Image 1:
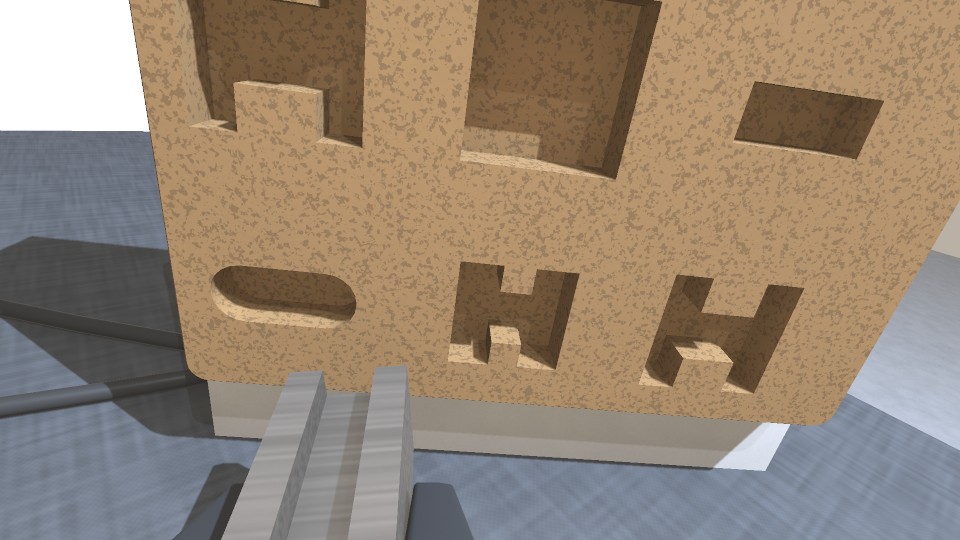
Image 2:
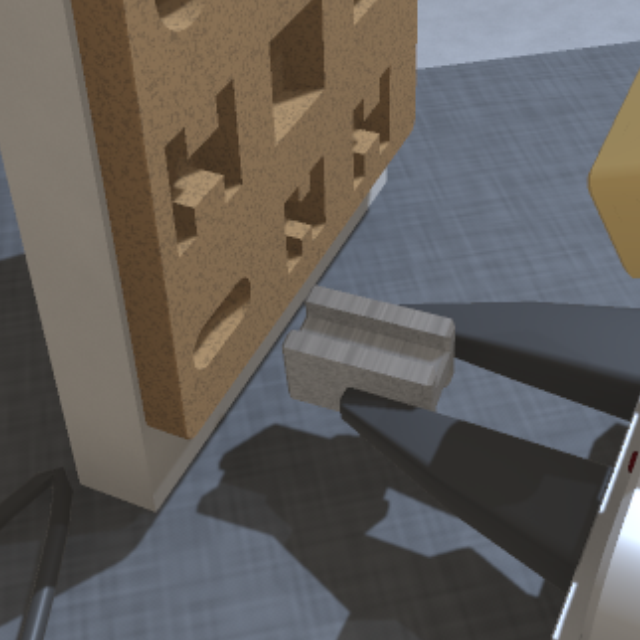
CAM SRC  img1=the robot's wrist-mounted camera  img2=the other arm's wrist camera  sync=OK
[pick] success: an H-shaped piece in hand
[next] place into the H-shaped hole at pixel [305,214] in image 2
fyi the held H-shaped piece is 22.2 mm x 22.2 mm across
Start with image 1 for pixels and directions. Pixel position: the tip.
[356, 408]
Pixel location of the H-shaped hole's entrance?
[511, 319]
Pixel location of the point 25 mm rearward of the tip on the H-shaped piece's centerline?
[335, 519]
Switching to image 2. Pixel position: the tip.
[299, 340]
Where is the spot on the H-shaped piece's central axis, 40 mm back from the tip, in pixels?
[440, 378]
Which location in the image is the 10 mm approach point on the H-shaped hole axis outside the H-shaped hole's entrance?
[337, 222]
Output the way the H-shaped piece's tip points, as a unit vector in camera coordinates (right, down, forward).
[-0.94, -0.21, 0.27]
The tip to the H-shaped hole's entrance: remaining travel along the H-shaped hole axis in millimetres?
12 mm
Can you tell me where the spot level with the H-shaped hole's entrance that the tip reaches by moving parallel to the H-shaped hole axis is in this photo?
[259, 328]
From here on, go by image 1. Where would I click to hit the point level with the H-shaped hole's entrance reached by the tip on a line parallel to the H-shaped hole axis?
[366, 371]
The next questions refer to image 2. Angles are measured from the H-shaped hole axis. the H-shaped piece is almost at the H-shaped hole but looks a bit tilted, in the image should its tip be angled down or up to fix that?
its tip should be angled up.
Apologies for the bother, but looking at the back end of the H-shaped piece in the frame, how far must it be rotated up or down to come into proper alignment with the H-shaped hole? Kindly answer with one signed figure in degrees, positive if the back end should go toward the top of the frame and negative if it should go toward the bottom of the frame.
-1.8°
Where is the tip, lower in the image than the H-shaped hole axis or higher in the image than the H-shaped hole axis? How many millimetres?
Lower, 34 mm
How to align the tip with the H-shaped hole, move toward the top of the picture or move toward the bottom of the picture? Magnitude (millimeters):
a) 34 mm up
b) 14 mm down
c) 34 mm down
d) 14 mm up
a
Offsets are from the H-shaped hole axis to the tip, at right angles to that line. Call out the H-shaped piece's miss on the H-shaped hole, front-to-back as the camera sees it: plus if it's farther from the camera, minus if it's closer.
-10 mm
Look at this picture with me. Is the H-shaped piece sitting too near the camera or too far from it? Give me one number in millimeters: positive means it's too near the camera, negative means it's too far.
+10 mm
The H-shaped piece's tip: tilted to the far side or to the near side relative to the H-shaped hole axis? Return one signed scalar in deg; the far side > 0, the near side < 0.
-2.7
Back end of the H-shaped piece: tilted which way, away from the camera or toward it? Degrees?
Away from the camera, 2.7°
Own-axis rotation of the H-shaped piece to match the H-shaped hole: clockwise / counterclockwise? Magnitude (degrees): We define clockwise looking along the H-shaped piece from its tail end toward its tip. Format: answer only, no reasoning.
Clockwise, 7.7 degrees
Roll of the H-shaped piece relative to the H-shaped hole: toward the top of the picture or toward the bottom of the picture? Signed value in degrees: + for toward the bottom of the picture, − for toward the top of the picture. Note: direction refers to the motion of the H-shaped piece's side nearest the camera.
7.7
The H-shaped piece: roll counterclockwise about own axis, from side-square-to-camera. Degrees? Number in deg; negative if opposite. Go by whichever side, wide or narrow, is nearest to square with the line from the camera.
-35.3
